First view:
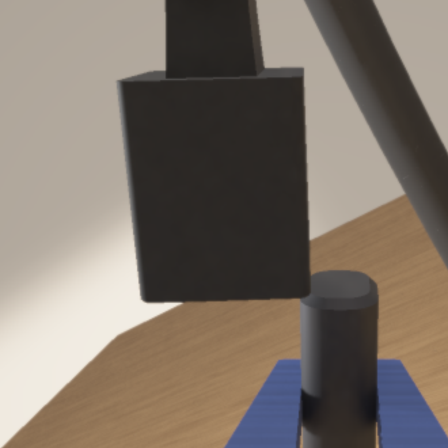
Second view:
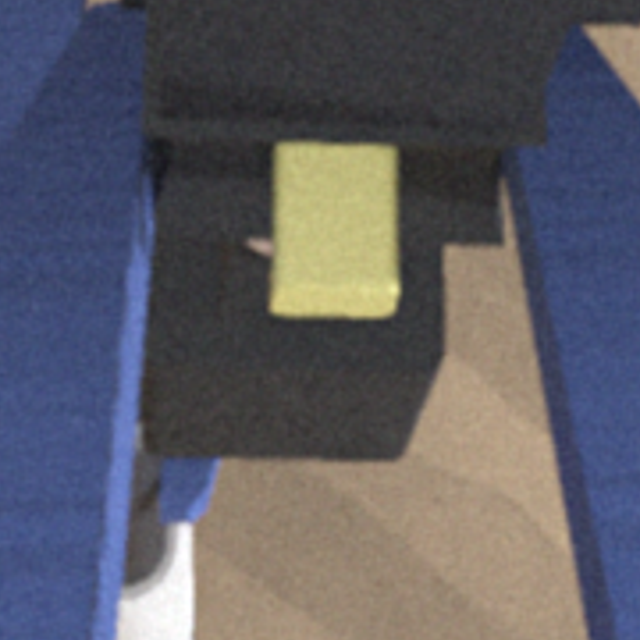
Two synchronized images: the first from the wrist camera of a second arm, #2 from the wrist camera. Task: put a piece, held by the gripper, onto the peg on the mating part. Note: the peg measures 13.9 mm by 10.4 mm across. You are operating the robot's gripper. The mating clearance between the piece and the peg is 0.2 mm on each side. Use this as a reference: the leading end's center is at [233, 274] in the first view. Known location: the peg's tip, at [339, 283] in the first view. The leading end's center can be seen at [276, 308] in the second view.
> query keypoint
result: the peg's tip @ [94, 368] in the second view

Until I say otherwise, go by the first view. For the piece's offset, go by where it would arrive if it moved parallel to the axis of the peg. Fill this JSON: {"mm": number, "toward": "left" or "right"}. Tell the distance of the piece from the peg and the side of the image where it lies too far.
{"mm": 13.8, "toward": "left"}
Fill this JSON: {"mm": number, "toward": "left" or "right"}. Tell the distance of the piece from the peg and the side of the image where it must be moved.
{"mm": 13.8, "toward": "right"}
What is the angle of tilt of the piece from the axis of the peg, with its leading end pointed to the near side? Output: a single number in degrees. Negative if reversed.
2.3
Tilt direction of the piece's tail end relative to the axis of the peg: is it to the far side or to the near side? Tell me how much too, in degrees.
far side, 2.3°
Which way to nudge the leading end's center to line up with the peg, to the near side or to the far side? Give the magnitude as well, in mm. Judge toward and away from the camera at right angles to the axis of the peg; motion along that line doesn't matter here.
far side, 3.7 mm
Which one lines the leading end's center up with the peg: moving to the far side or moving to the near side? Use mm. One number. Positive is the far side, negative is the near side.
3.7
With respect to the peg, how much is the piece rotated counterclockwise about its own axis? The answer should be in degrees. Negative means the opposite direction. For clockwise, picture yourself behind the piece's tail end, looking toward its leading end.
2.5
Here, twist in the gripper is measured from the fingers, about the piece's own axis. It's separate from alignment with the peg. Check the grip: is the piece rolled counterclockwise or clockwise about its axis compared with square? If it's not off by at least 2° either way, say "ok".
clockwise
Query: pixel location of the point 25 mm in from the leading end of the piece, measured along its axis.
[218, 67]
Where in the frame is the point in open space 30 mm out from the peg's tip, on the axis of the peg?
[339, 44]
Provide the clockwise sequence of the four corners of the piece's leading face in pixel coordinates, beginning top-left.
[169, 253], [310, 249], [311, 299], [138, 304]
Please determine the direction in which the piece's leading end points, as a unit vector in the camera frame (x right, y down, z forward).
[0.02, 0.93, 0.36]
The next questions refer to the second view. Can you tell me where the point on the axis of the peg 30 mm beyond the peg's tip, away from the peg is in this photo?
[73, 219]
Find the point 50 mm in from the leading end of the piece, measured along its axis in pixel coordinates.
[320, 35]
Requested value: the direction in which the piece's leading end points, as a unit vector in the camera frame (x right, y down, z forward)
[-0.07, 0.44, 0.90]
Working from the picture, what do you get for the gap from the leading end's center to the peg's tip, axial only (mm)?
2.8 mm
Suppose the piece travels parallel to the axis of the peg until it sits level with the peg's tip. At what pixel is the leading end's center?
[275, 320]
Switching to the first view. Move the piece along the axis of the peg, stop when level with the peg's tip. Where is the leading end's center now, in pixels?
[234, 294]
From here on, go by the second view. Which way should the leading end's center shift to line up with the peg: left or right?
left
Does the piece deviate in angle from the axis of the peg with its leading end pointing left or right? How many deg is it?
left, 1.1°
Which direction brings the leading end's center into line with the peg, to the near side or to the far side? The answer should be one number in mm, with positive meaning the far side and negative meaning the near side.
-3.3
